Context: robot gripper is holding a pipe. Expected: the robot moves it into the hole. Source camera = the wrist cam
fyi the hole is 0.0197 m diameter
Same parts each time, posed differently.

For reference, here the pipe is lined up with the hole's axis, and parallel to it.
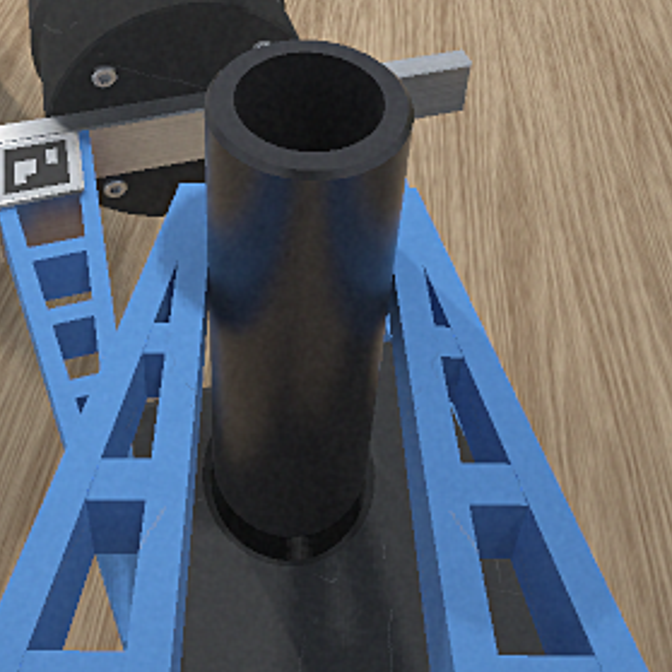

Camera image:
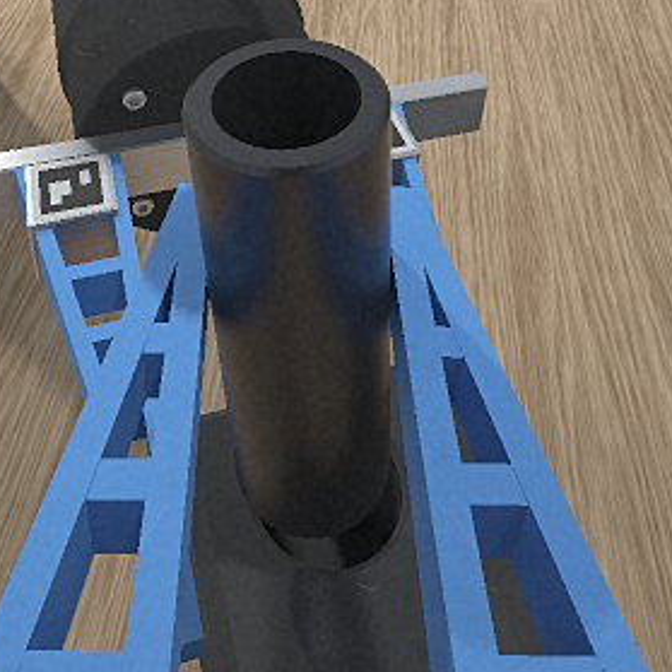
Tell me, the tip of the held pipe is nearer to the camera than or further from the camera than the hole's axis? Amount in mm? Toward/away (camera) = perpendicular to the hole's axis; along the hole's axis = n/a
nearer, 2.8 mm
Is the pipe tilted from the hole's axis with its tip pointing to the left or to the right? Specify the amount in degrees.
right, 5°

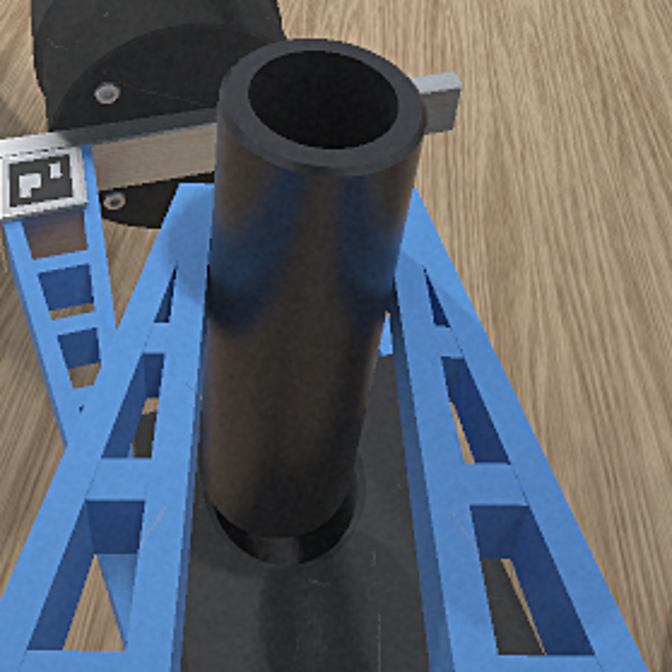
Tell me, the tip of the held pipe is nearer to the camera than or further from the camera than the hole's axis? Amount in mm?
nearer, 3.2 mm
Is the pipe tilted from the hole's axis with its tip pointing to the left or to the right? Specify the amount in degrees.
left, 2°

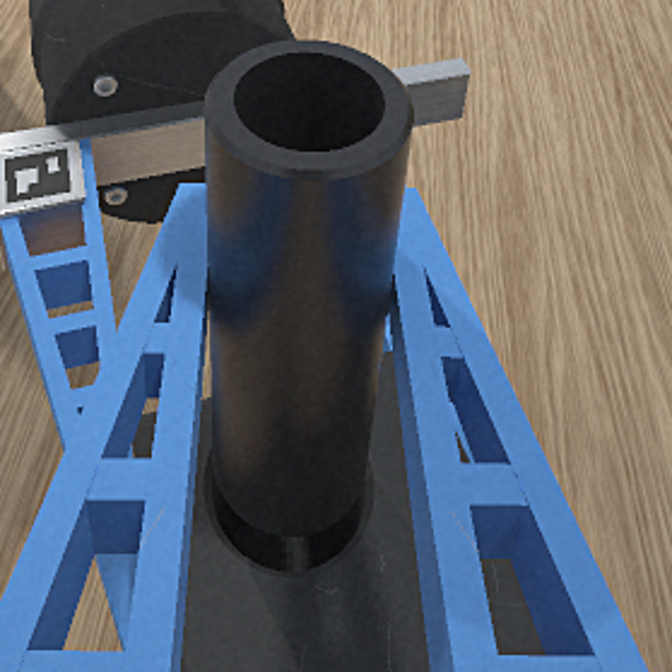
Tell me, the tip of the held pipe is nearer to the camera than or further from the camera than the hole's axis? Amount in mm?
further, 0.2 mm
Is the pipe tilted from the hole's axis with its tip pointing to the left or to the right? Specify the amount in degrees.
0°

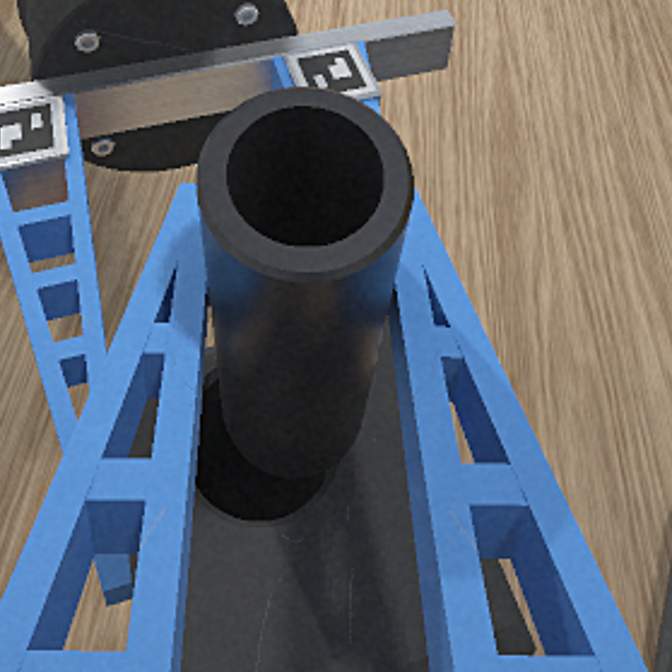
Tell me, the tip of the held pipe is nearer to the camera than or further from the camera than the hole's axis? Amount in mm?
further, 3.9 mm
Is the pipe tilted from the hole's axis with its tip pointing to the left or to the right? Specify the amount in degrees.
0°

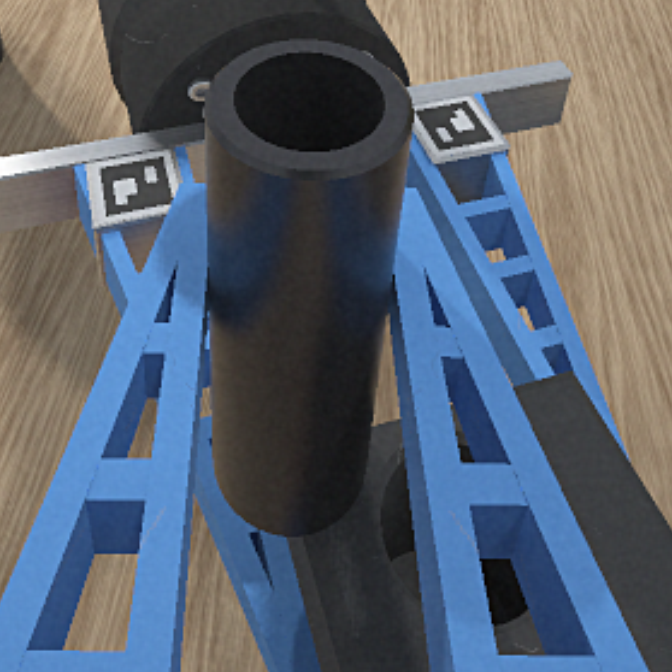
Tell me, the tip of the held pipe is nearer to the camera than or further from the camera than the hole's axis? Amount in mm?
further, 2.3 mm
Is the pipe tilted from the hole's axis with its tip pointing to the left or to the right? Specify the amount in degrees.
0°

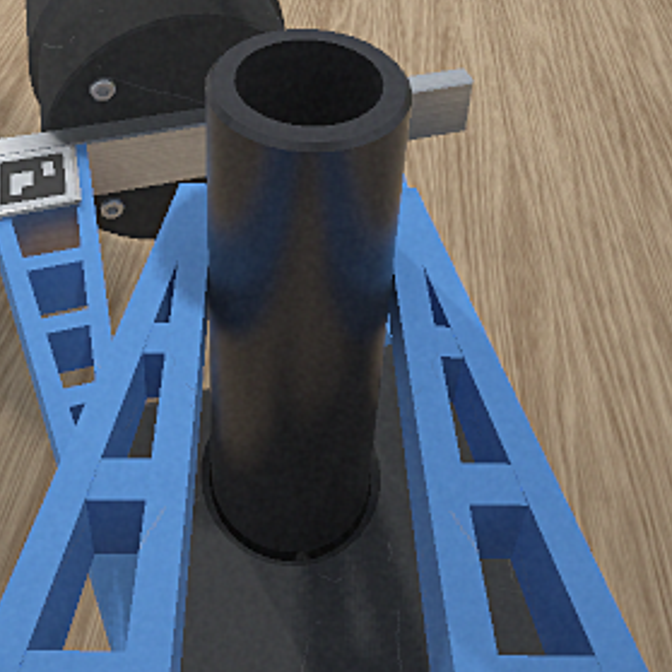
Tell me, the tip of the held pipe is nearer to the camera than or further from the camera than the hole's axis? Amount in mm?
0.0 mm
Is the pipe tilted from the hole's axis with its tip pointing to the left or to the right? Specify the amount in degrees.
0°
